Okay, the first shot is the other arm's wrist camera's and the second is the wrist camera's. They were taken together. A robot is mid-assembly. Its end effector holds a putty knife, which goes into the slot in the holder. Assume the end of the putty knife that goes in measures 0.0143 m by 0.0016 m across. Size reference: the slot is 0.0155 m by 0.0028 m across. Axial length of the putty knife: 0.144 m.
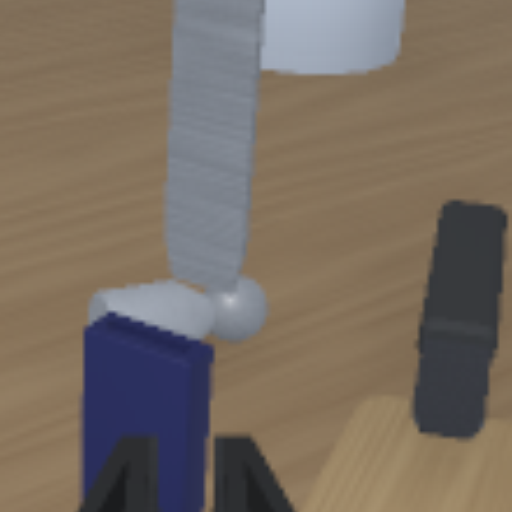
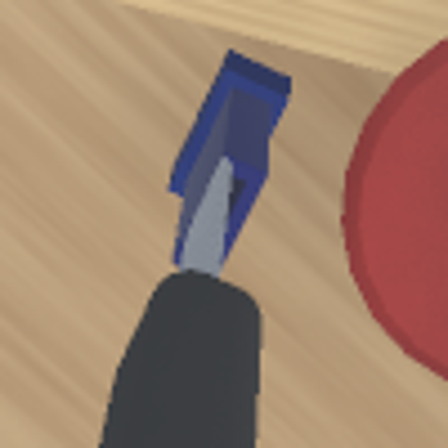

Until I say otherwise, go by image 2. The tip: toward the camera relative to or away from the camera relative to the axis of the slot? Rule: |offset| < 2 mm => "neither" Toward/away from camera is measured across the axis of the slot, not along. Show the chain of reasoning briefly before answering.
Image 2: tip at (210, 188), slot at (219, 219)
Image 1: tip at (202, 285), slot at (148, 336)
Let g be the gap along the axis, d the offset away from image 2's camera, and s the offset to the right in image 2
s ≈ -2.0 mm
In image 2 it looks -4.7 mm out along the axis: 0.31 g + 0.95 d + 0.01 s = -4.7
In image 1 it looks 8.6 mm out along the axis: 0.88 g + 0.11 d - 0.46 s = 8.6
Solving: g = 9.7 mm, d = -8.1 mm
Answer: Toward

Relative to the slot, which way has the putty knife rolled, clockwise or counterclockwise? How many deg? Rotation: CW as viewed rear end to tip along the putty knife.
1° counterclockwise

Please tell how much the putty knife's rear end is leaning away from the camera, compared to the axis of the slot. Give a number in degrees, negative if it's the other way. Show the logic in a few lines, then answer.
Tip at (210, 188)
50 mm back along its center line: (194, 300)
If it were straight, that would be at (194, 300)
The difference has a component of 0.0 px away from the camera
At about 7.05 px/mm, that's 0.0 / 7.05 = 0.0 mm
Its rear end leans asin(0.0 / 50) = 0° that way
Answer: 0
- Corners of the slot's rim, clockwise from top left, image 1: (104, 326), (113, 319), (193, 346), (184, 353)
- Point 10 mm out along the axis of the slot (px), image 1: (150, 281)
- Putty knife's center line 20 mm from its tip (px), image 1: (209, 169)
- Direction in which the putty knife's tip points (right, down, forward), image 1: [-0.05, 0.90, 0.44]
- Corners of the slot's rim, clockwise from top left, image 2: (231, 174), (247, 182), (206, 264), (191, 257)
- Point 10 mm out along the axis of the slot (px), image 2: (216, 239)
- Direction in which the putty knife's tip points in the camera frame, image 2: [0.07, -0.36, 0.93]
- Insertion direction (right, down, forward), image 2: [0.07, -0.36, 0.93]
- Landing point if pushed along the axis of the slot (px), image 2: (212, 170)
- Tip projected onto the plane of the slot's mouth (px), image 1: (199, 338)
